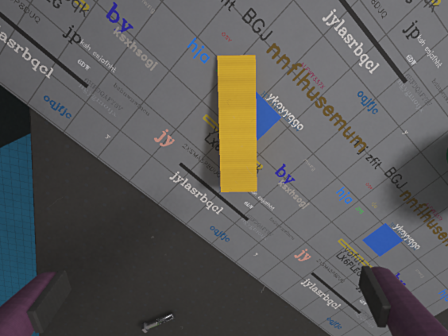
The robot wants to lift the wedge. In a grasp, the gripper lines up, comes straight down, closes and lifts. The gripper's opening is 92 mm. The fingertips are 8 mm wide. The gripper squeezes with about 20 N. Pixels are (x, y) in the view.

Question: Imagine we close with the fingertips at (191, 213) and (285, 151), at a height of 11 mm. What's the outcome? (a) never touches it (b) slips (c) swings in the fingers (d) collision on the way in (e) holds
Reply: b
